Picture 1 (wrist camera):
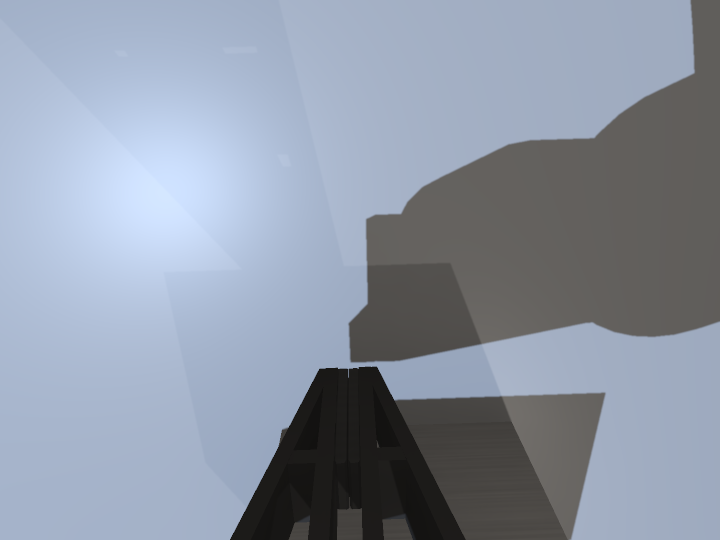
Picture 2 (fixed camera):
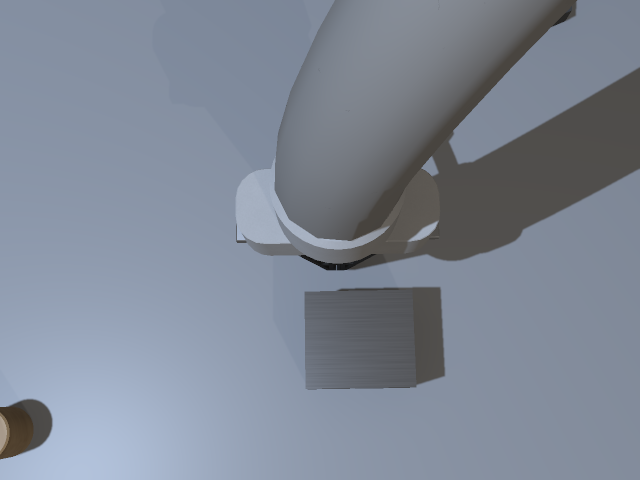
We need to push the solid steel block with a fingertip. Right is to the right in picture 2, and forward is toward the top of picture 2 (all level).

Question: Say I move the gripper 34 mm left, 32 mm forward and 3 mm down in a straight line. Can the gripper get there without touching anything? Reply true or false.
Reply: true
